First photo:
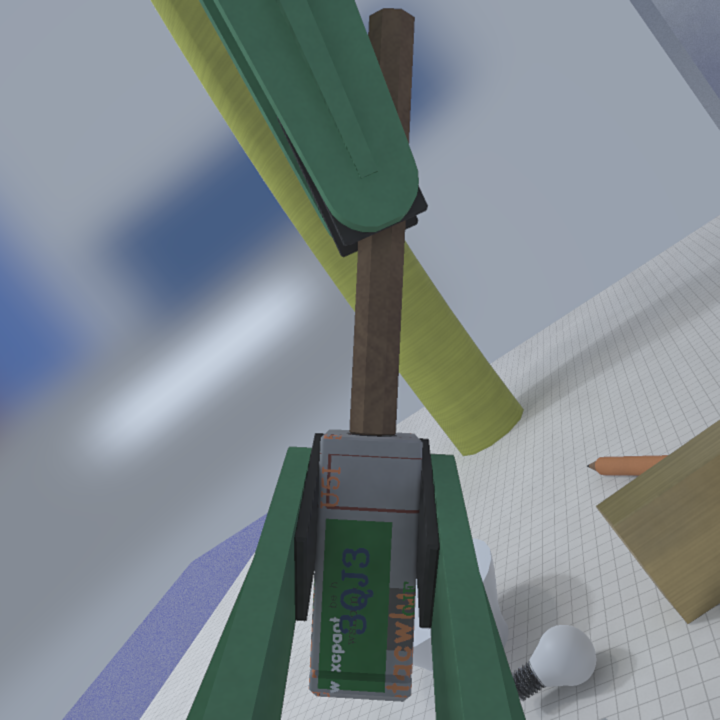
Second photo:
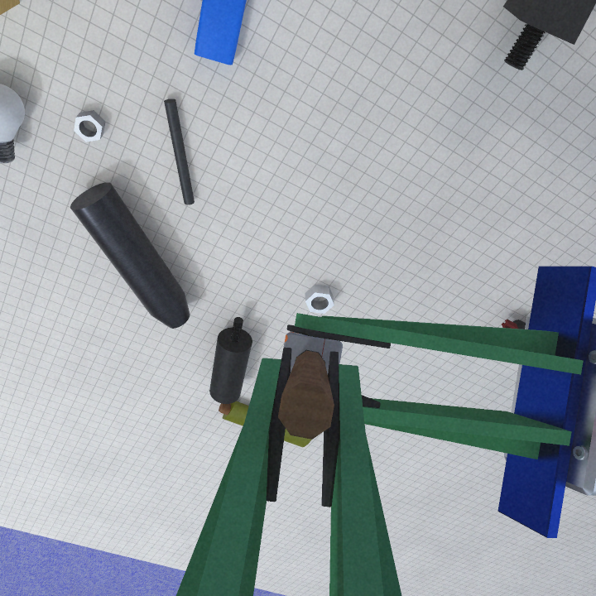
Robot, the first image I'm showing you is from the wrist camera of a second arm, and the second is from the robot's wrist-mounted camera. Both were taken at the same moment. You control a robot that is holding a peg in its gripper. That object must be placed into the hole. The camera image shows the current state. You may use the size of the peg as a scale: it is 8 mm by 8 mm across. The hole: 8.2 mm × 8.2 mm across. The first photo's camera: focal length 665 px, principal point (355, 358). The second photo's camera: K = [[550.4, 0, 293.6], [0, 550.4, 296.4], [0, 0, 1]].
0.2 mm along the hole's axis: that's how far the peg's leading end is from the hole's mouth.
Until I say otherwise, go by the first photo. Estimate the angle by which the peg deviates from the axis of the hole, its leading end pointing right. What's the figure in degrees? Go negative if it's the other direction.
0
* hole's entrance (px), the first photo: (371, 434)
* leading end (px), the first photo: (372, 433)
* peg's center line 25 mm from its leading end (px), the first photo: (379, 289)
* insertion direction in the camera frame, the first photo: [-0.05, 1.00, -0.04]
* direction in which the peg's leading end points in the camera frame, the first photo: [-0.05, 1.00, -0.04]
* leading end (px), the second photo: (309, 365)
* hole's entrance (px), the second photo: (309, 365)
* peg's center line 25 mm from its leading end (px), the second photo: (309, 375)
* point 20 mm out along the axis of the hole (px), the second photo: (309, 373)
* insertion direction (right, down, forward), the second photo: [0.04, 0.03, 1.00]
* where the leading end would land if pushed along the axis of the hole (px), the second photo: (309, 365)
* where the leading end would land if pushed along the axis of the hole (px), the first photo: (372, 434)
